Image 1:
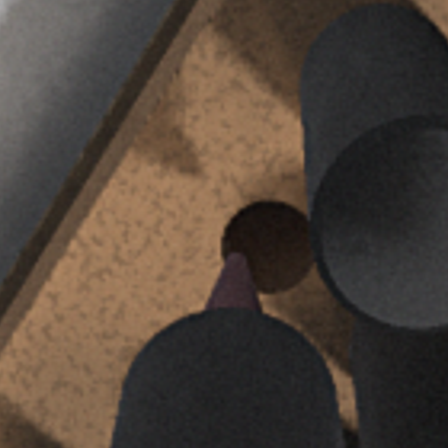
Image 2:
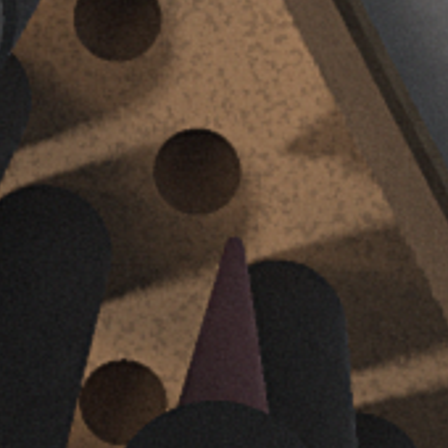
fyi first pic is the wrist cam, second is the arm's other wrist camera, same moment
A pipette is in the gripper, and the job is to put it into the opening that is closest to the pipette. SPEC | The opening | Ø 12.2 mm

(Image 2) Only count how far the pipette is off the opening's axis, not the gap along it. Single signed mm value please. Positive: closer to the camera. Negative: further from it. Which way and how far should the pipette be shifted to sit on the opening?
-1.5
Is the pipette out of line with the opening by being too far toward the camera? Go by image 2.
Yes
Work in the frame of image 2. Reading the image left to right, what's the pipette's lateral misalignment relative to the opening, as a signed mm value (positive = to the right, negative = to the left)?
+5.8 mm
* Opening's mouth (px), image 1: (268, 247)
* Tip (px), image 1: (235, 262)
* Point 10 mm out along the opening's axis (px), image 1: (268, 270)
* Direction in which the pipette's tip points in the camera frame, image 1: [0.04, -0.43, 0.90]
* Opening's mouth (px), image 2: (197, 171)
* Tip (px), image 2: (234, 245)
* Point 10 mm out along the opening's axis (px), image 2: (192, 204)
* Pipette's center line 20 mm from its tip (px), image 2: (228, 337)
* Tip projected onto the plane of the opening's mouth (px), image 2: (240, 165)
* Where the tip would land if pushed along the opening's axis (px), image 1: (239, 210)
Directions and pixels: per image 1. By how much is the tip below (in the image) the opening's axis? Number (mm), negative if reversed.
-4.7
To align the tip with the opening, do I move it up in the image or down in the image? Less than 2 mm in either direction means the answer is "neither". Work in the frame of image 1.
Down
